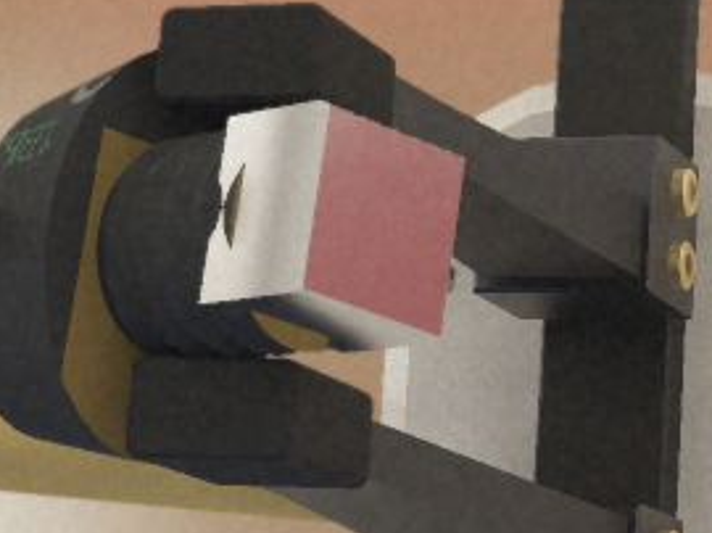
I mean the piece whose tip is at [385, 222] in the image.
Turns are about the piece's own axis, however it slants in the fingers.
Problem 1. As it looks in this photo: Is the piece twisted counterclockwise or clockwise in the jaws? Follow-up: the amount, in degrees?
clockwise, 6°
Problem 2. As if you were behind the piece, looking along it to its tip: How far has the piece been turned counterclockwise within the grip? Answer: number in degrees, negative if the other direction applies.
6
